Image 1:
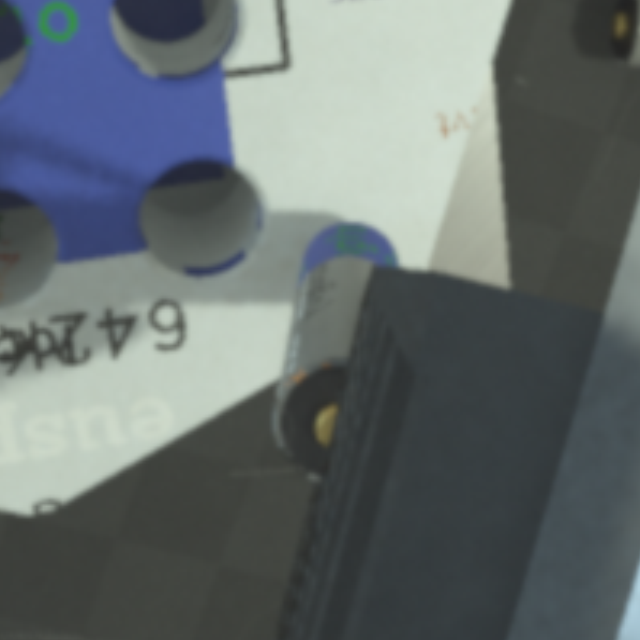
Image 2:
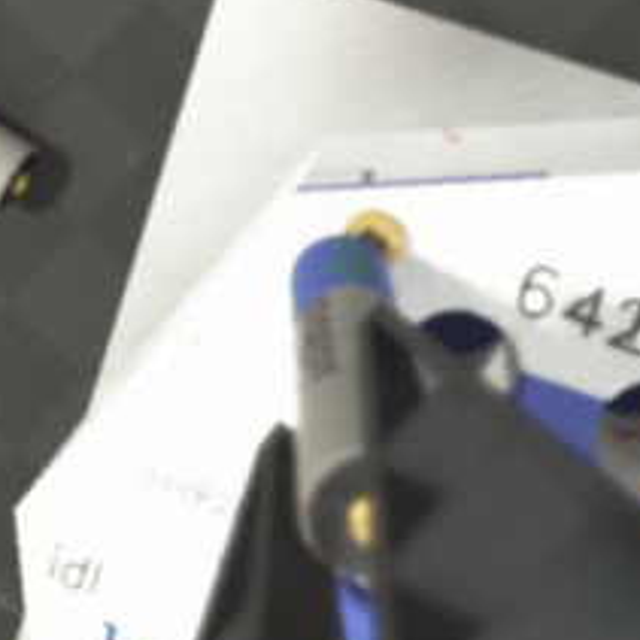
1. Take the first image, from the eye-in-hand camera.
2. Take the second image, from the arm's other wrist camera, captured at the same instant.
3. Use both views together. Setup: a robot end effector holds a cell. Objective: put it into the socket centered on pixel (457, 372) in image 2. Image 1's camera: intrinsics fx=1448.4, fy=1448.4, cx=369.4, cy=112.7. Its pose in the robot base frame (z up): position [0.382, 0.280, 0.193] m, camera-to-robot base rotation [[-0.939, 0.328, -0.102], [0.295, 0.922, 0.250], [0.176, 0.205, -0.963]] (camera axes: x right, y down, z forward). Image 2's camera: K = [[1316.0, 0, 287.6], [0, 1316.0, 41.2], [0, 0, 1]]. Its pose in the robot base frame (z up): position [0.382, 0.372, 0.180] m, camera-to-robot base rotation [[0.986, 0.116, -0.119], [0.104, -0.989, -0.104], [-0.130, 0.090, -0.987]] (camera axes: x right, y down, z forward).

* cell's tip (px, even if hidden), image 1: (350, 268)
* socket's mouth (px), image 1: (201, 220)
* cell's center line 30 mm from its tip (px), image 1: (344, 362)
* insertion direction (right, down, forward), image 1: [-0.18, -0.20, 0.96]
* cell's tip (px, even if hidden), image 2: (338, 280)
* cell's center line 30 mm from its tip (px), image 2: (360, 420)
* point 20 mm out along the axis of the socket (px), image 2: (456, 446)
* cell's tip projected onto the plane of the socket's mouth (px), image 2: (342, 269)
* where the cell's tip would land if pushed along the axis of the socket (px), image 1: (344, 256)

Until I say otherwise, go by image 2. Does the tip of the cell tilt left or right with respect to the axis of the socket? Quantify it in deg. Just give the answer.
left, 9°

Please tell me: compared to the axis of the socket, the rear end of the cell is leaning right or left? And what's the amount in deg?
right, 9°

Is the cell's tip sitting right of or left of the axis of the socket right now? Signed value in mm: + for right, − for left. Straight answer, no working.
-13.6

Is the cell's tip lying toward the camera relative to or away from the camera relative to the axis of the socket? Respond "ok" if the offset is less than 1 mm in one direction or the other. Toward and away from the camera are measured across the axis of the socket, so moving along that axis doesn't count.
toward

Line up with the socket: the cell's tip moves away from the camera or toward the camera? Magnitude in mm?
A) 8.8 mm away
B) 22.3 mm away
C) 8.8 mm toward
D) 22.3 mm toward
A

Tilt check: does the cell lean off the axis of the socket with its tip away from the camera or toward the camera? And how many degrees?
toward, 5°

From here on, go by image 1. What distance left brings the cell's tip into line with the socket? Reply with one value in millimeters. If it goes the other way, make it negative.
12.9

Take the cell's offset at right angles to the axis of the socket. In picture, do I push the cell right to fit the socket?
No

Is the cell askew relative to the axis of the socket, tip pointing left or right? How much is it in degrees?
right, 9°
